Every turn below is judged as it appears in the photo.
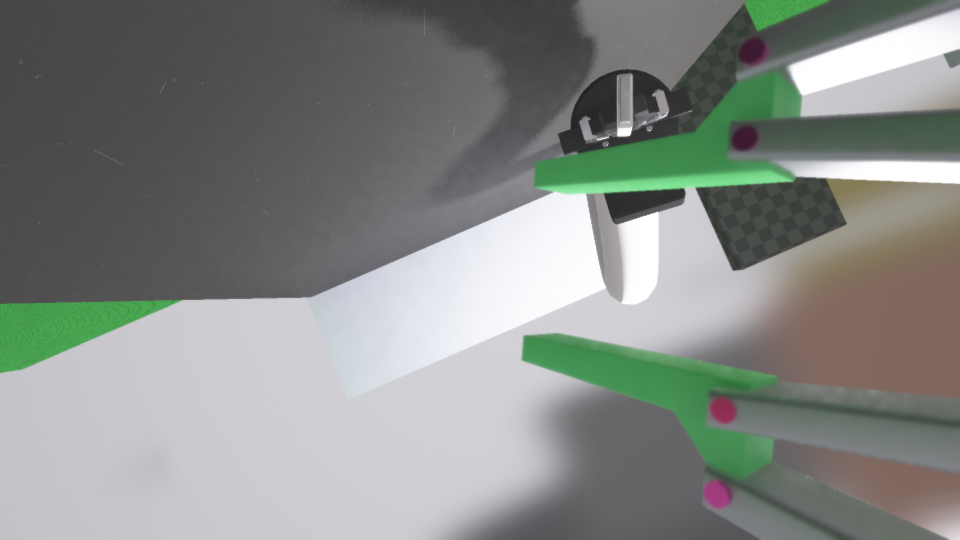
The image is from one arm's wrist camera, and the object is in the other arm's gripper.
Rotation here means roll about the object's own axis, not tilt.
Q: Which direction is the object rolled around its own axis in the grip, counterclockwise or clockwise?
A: Clockwise
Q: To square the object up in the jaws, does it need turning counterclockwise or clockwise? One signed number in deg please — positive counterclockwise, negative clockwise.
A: 16
